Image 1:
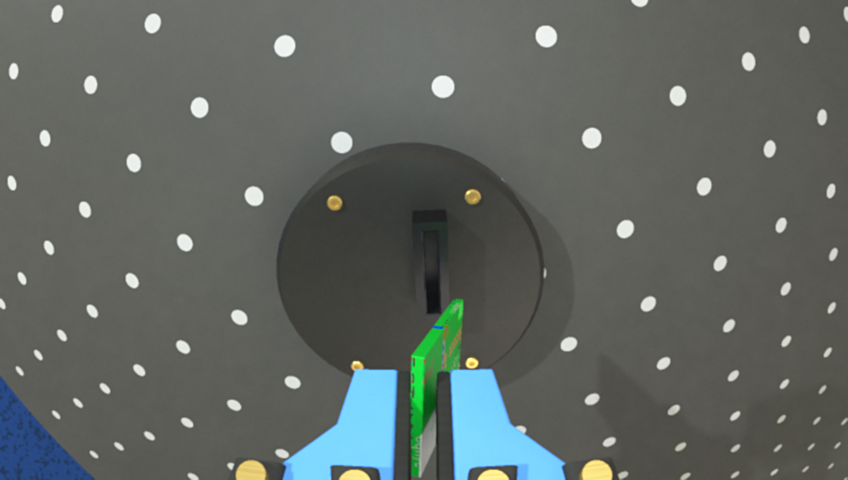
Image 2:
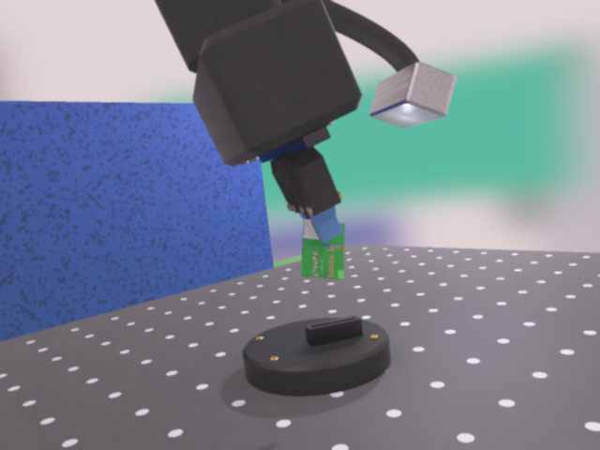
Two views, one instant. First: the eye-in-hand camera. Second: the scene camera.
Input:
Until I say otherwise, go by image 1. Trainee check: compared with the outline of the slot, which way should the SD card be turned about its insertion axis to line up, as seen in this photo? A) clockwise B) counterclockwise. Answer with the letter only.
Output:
B

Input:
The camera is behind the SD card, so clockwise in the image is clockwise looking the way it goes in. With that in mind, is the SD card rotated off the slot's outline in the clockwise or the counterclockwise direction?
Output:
It's rotated off in the clockwise direction.

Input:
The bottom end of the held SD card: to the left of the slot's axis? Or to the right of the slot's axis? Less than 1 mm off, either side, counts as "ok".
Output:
Right

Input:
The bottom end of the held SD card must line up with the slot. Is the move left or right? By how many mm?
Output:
4.7 mm left

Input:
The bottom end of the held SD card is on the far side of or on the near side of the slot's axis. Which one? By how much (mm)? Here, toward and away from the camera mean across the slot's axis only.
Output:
5.1 mm to the far side

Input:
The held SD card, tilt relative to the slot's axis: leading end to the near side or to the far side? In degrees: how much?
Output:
14.7° to the far side

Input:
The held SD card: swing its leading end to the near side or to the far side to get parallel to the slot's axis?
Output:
Near side
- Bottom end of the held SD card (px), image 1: [455, 349]
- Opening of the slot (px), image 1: [431, 275]
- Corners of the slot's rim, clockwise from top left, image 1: [423, 232], [437, 232], [439, 314], [426, 314]
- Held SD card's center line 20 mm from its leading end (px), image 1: [434, 389]
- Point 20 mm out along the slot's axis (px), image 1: [433, 313]
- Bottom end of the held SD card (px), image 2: [322, 277]
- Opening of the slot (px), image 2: [333, 322]
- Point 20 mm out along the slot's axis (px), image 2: [329, 288]
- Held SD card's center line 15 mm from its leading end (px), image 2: [323, 251]
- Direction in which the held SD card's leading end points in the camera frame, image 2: [-0.04, 0.98, -0.21]
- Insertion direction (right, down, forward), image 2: [0.11, 0.99, 0.11]
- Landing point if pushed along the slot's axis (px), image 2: [327, 326]
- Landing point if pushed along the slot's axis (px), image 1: [449, 290]

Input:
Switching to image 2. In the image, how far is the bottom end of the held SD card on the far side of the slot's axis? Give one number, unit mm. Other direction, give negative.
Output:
-6.2

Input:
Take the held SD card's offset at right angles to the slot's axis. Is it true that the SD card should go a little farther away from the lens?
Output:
Yes

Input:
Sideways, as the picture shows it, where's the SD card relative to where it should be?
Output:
Too far left

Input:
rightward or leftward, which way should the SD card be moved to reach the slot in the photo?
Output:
rightward
